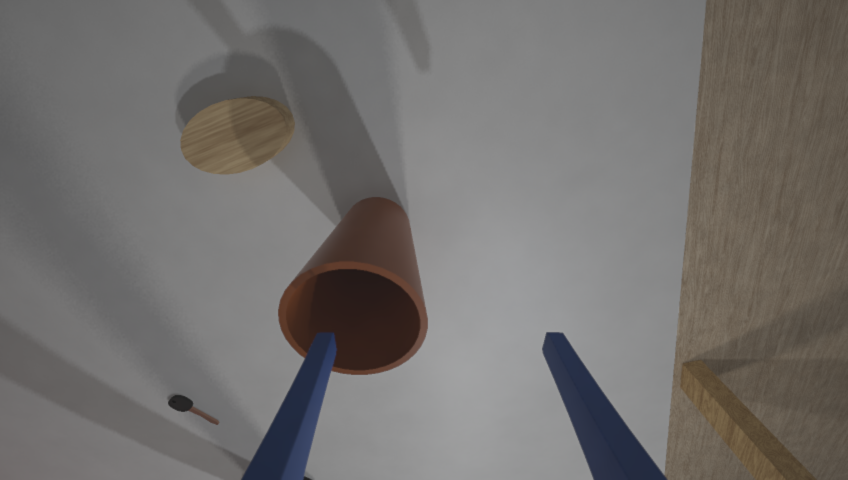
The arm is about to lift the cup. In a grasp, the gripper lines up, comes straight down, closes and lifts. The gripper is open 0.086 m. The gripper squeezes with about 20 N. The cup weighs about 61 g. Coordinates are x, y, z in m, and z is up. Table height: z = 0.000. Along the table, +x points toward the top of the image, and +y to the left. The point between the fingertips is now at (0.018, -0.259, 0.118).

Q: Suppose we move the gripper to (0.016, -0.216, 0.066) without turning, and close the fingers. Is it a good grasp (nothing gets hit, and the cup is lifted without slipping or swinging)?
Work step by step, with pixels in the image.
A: Open fingertips: (279, 274) and (435, 275)
Their height above the table: 0.066 m
Way in: clear.
The fingers overlap it by 0.036 m from their tips.
Width at the pads: 0.067 m
Once gripped, the pads press on it head-on.
Weight: about 61 g
Center of mass: (369, 263), 0.003 m horizontally from the middle of where it's gripped
The pads can hold that.
Answer: Yes.
